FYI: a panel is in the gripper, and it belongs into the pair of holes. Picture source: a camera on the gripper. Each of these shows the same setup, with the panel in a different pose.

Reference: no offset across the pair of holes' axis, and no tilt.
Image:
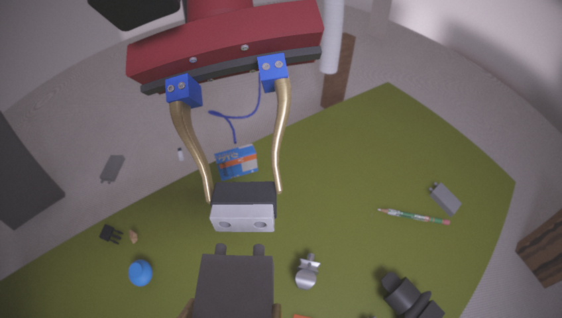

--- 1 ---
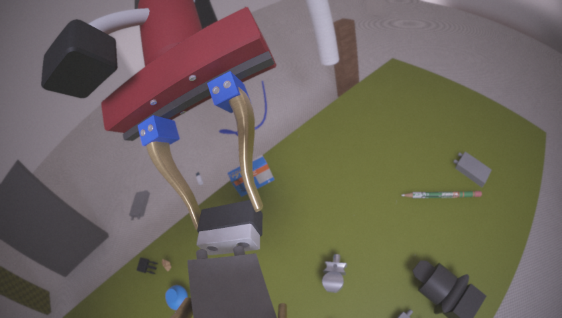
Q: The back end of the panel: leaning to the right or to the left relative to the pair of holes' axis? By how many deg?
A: 14.1° right

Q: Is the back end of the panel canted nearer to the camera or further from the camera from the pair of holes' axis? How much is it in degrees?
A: 9.2° nearer

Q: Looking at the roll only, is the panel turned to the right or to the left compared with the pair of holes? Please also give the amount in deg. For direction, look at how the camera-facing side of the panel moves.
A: 28.3° right

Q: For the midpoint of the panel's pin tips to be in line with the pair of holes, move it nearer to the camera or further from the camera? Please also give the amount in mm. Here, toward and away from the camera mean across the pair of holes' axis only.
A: 7 mm further

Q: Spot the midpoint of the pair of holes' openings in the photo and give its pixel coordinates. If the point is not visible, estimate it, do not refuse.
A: (227, 247)

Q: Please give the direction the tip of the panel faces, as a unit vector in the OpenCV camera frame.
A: [-0.30, -0.55, 0.77]

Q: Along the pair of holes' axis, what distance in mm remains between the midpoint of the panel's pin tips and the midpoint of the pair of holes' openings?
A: 6 mm

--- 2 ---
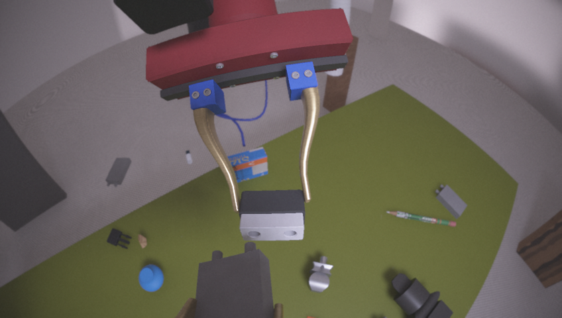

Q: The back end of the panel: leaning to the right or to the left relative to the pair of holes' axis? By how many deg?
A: 5.1° right

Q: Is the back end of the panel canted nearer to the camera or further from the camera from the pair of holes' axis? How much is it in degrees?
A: 6.6° nearer

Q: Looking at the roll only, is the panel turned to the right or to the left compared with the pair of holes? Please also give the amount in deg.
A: 18.2° left

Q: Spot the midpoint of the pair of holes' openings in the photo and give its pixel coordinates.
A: (272, 234)

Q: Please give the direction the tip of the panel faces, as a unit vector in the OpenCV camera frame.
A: [-0.11, -0.58, 0.81]

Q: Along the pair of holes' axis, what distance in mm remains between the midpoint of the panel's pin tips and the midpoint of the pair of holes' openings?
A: 11 mm
